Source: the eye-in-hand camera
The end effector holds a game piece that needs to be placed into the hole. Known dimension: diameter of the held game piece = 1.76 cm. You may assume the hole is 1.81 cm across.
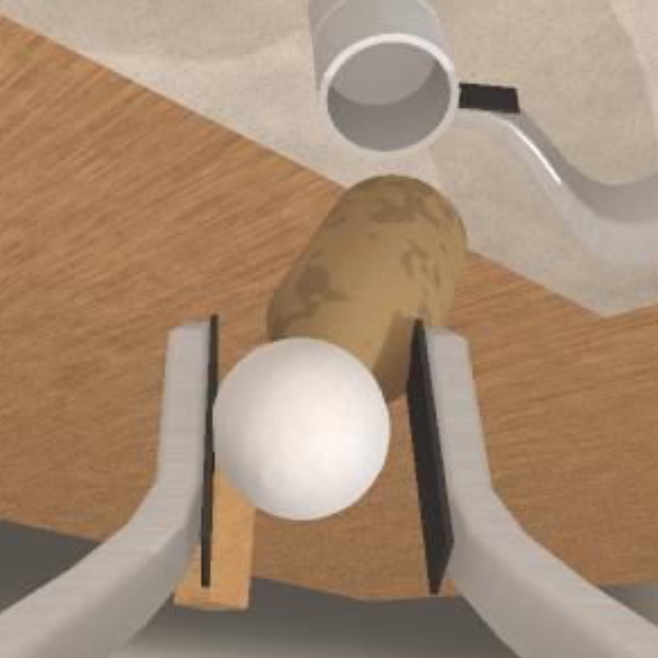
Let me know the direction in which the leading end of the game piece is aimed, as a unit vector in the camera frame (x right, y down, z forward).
[0.34, -0.36, 0.87]

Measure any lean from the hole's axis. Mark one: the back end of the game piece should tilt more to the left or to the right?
right

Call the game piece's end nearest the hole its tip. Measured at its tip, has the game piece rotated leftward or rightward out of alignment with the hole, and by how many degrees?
Rightward, 14.8°

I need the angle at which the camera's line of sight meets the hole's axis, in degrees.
28.4°

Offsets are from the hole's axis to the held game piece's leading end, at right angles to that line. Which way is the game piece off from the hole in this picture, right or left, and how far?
Left, 2.8 mm

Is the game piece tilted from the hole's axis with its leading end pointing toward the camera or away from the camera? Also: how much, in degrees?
away, 15.7°

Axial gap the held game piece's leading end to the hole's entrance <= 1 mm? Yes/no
no

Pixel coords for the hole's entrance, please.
(388, 98)

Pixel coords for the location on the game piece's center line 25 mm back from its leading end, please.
(349, 330)

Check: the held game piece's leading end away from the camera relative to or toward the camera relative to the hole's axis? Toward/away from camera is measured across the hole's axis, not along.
away

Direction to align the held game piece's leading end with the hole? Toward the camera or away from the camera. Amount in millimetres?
toward, 3.5 mm

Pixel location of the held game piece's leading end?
(396, 239)

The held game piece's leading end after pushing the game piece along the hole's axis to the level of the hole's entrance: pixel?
(373, 122)

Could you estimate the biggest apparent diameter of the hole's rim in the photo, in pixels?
124 px

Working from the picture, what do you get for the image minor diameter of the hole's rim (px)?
107 px

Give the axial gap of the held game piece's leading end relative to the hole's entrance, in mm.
30.2 mm
